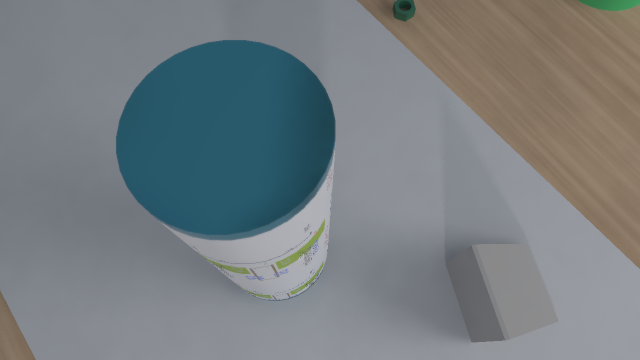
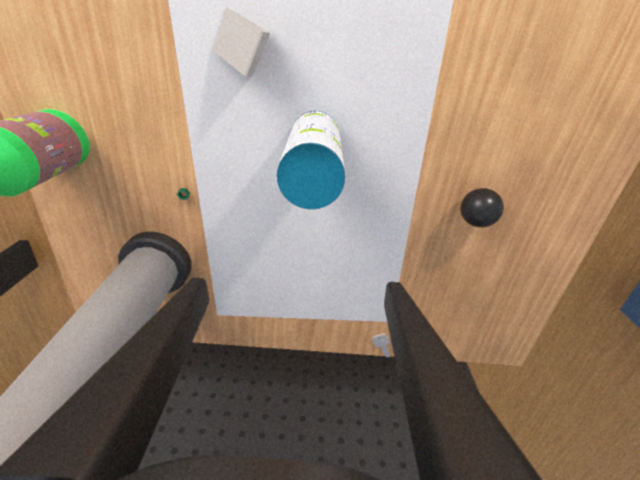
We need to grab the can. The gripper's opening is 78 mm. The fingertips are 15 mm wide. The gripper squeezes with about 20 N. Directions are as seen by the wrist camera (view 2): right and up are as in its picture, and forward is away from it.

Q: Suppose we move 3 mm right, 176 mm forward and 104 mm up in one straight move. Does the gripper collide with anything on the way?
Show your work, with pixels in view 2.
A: Path of the gripper's tip: [296, 291] to [312, 154]
Height above the table: 267 mm to 62 mm
Nothing is in the way.
Answer: No

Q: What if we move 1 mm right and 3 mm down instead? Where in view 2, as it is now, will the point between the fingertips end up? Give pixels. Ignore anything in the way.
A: [299, 297]

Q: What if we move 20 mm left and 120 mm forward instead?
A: [281, 268]
